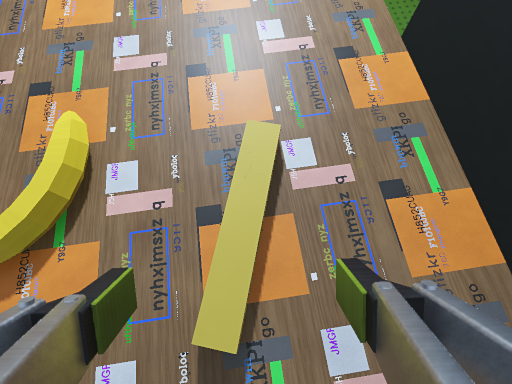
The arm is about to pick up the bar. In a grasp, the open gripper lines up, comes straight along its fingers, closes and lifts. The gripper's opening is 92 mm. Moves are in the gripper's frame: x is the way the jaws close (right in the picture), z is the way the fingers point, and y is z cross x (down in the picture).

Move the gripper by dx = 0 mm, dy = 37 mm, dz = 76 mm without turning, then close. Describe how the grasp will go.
It's held firmly, and lifts cleanly.
